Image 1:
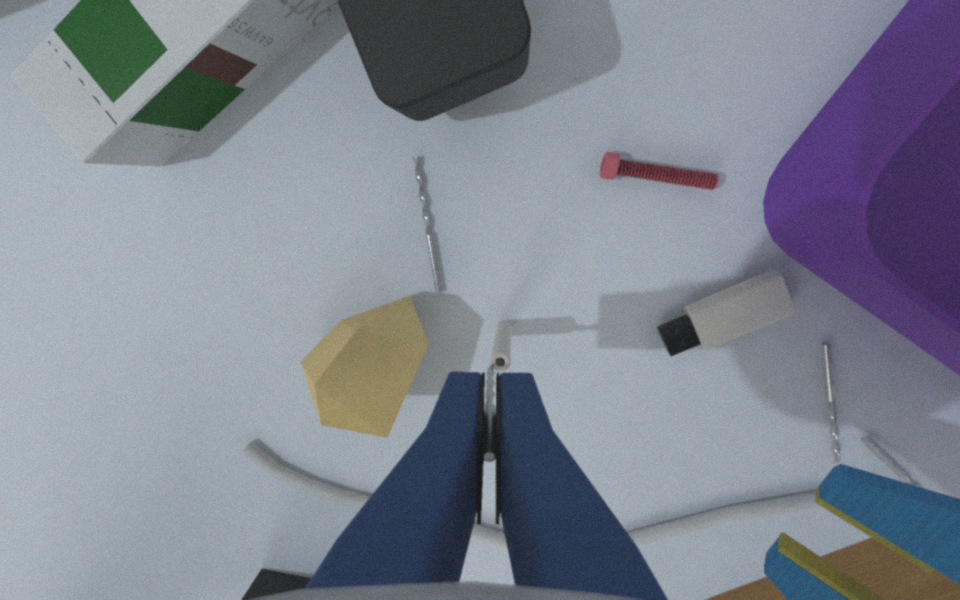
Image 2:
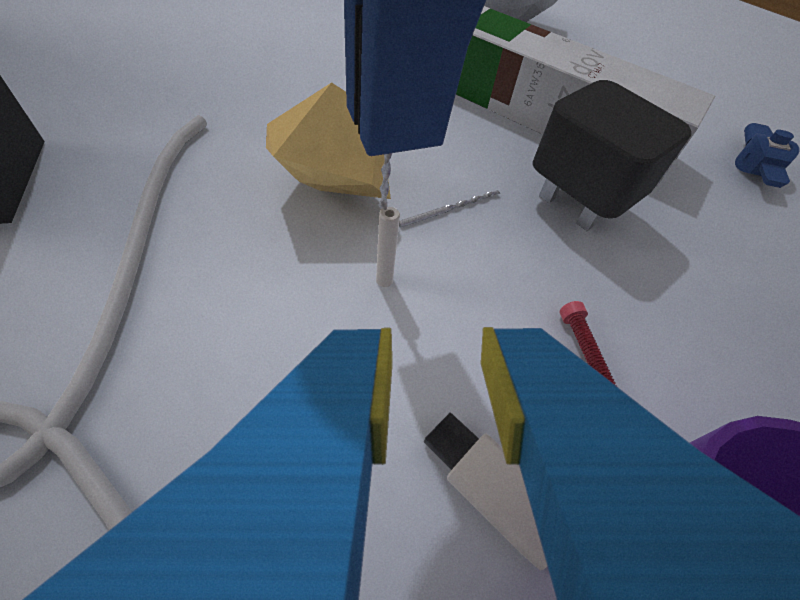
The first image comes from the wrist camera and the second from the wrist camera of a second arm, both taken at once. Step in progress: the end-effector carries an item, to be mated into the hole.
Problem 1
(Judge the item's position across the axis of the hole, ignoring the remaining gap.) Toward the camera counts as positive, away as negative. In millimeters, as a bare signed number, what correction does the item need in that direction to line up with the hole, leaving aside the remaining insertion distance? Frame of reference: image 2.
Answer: 2.1
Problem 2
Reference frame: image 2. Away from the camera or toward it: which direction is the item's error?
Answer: Away from the camera.
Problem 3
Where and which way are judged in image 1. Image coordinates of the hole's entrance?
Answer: (500, 362)
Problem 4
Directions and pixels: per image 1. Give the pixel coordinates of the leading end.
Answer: (491, 366)
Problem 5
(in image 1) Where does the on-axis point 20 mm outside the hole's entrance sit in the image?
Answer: (497, 388)
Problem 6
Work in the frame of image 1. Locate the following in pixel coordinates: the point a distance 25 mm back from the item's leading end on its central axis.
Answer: (490, 401)
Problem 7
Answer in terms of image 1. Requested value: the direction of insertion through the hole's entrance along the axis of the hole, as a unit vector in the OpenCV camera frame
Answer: [0.08, -0.25, 0.97]
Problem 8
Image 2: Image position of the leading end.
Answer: (382, 207)
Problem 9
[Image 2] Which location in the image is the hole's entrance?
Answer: (389, 213)
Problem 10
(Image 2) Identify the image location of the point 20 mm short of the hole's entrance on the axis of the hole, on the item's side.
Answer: (393, 164)
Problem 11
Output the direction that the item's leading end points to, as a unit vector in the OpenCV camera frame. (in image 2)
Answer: [-0.10, 0.53, 0.84]
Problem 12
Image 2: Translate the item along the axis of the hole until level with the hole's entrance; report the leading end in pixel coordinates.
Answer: (382, 208)
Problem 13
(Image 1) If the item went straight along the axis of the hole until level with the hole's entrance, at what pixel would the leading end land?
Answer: (491, 366)
